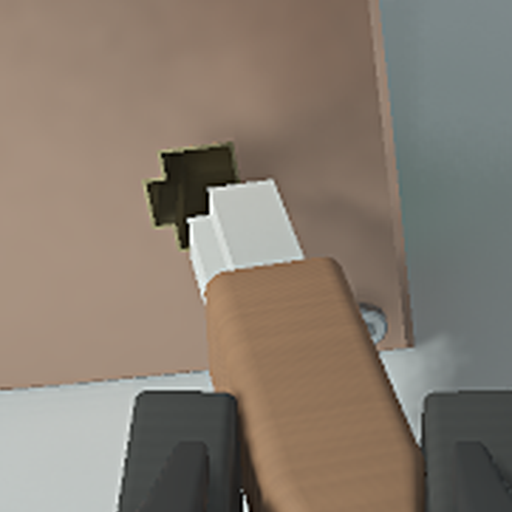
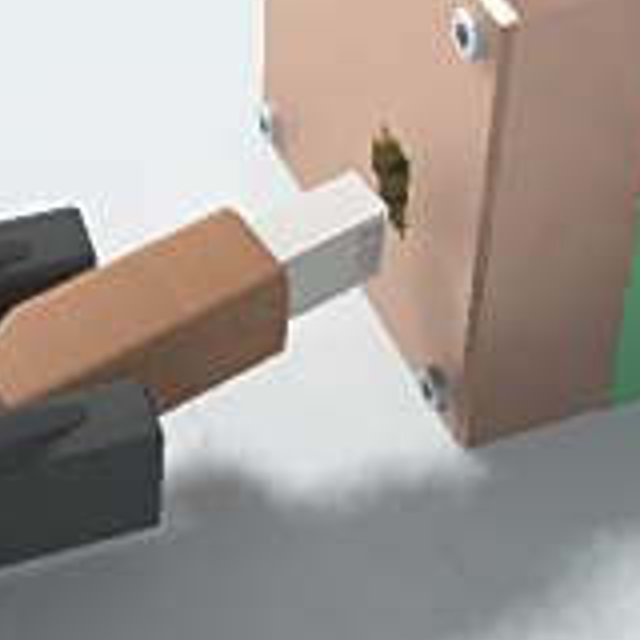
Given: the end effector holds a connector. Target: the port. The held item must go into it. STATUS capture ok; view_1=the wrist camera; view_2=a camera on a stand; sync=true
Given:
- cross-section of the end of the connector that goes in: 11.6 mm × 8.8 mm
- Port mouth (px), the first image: [204, 198]
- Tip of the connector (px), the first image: [242, 229]
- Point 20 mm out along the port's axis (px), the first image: [198, 315]
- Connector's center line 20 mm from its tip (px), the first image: [285, 354]
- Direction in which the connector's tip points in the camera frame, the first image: [-0.25, -0.52, 0.82]
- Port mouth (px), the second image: [393, 182]
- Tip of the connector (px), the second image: [368, 222]
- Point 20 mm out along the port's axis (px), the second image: [231, 225]
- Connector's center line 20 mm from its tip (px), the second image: [219, 297]
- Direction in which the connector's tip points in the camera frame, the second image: [0.83, -0.36, 0.41]
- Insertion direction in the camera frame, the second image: [0.93, -0.22, 0.30]
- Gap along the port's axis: 4.9 mm
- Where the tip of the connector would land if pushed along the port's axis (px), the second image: [407, 211]
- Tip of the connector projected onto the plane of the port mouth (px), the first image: [242, 202]
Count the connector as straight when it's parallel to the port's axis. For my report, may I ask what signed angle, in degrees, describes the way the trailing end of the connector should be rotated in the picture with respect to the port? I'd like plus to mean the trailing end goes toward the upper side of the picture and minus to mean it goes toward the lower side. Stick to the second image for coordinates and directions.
+10.3°
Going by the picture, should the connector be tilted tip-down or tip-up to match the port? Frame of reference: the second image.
tip-down
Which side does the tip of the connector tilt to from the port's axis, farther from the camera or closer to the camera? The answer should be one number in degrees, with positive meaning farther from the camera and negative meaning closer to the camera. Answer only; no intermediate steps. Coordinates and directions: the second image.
6.1
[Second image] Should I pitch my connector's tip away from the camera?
No.
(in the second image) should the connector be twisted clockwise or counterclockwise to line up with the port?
counterclockwise
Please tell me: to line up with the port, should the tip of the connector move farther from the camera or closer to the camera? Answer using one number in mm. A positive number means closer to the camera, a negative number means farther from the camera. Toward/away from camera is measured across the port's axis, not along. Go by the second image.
-1.8
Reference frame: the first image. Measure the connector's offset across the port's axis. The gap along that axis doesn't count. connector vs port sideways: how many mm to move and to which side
4.0 mm, left
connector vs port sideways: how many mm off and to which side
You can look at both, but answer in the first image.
4.0 mm, right
